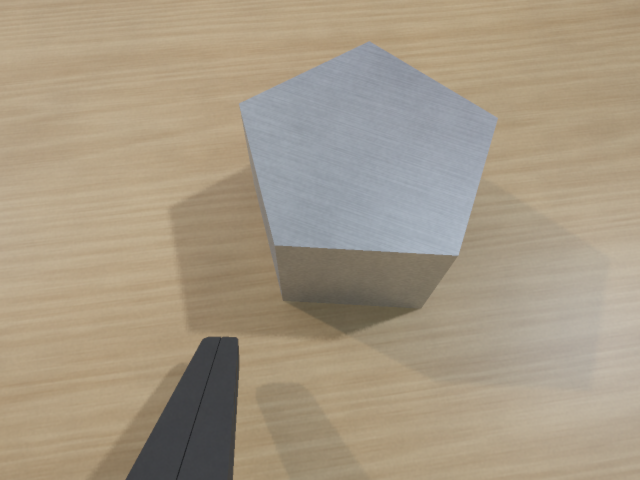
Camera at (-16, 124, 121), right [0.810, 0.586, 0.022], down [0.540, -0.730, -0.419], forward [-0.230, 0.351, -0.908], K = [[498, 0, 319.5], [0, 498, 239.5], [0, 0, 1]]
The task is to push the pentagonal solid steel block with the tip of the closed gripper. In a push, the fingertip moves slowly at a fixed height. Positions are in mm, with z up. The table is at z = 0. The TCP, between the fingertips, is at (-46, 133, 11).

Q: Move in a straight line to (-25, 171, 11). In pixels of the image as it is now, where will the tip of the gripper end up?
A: (393, 271)

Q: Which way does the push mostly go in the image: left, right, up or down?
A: right

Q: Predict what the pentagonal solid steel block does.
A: It slides, and turns counterclockwise by about 15° (seen from above).

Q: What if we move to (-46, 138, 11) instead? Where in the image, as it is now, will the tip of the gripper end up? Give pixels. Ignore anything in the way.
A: (236, 329)

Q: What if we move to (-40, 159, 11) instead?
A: (313, 273)

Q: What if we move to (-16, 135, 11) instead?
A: (336, 424)
